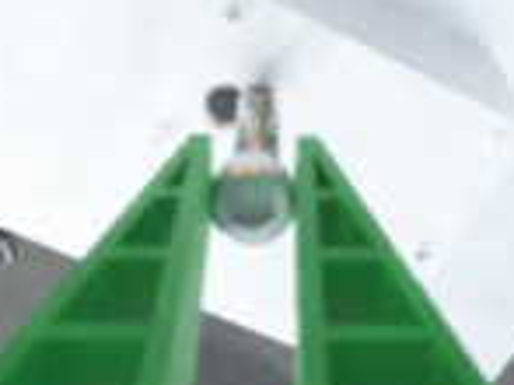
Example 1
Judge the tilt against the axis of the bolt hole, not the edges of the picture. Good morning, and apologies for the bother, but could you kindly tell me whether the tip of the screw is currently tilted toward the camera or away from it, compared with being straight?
Away
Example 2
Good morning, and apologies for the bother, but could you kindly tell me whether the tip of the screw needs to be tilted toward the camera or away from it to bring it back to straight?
Toward
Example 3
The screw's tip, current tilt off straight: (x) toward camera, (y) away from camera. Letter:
y
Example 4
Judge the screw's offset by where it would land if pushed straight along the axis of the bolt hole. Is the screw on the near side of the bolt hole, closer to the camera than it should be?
Yes
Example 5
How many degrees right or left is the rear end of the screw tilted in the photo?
3° left.
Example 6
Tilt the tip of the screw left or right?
Left
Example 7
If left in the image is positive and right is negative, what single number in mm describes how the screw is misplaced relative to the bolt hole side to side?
-6 mm
